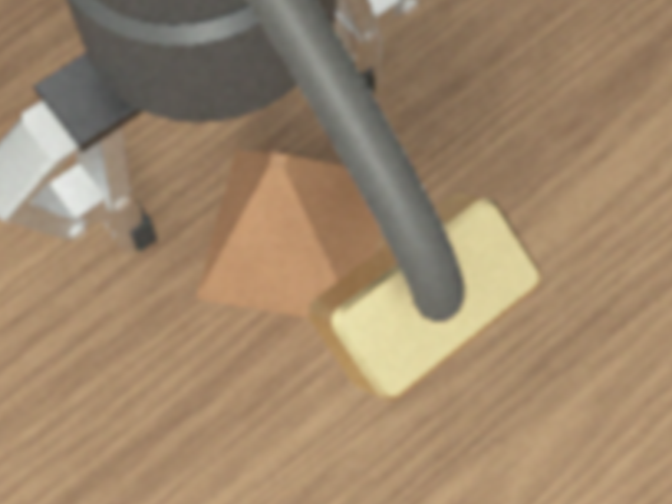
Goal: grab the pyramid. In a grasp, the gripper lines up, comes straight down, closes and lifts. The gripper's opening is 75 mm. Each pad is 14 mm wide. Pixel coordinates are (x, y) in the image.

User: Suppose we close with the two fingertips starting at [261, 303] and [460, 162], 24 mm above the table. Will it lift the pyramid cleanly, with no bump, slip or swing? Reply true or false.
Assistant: false
